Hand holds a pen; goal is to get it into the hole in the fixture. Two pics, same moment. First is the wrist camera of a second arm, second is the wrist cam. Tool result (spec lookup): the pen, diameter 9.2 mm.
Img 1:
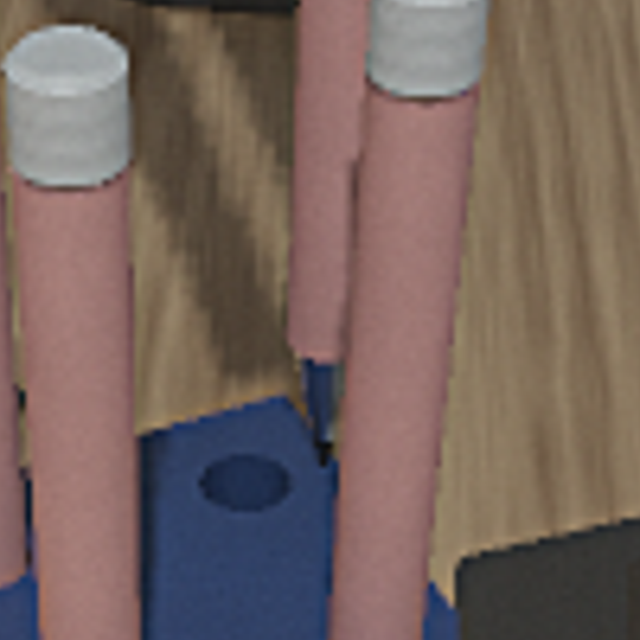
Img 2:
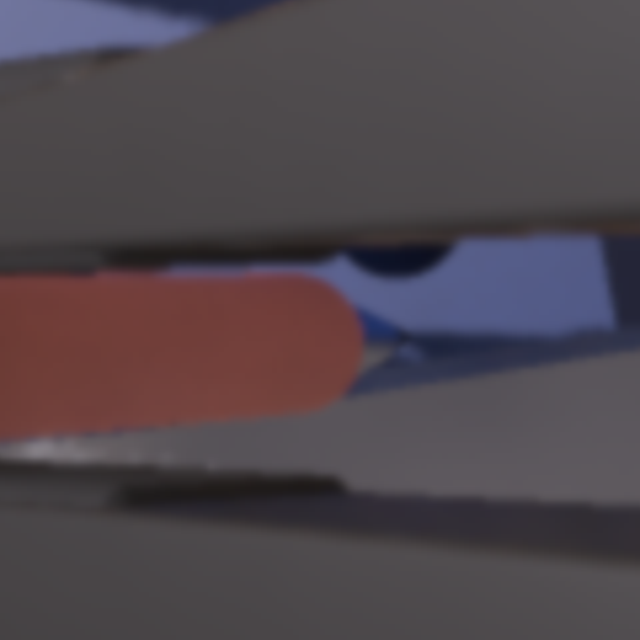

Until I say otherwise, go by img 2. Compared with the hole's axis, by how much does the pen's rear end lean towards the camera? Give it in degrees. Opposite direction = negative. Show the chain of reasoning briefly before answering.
Leading end at [405, 336]
50 mm back along its center line: [26, 357]
If it were straight, that would be at [26, 357]
The difference has a component of 0.0 px nearer to the camera
At about 15.76 px/mm, that's 0.0 / 15.76 = 0.0 mm
Its rear end leans asin(0.0 / 50) = 0° that way
=> 0
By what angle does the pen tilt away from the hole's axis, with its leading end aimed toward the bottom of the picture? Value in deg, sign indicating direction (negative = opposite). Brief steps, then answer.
Leading end at [405, 336]
50 mm back along its center line: [26, 357]
If it were straight, that would be at [26, 357]
The difference has a component of 0.0 px toward the bottom of the picture
At about 17.53 px/mm, that's 0.0 / 17.53 = 0.0 mm
Its rear end leans asin(0.0 / 50) = 0° that way
=> 0
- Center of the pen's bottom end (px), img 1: [322, 465]
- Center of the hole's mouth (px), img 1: [245, 483]
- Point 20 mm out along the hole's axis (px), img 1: [249, 327]
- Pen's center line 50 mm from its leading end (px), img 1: [347, 34]
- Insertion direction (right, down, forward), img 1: [0.03, 0.67, 0.74]
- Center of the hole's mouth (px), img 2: [395, 208]
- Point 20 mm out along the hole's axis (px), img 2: [261, 206]
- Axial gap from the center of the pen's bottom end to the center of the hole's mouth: 0.1 mm
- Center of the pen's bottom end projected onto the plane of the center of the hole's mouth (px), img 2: [406, 336]
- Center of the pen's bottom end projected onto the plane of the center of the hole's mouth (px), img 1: [322, 466]
